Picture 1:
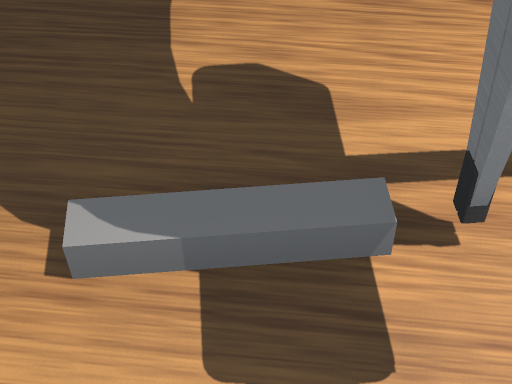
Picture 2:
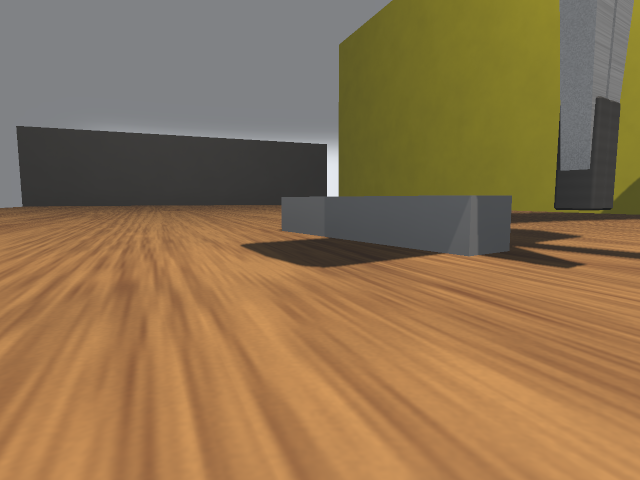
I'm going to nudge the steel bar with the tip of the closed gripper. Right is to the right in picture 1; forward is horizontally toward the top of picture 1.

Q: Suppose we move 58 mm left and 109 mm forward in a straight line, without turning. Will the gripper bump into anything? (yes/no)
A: no
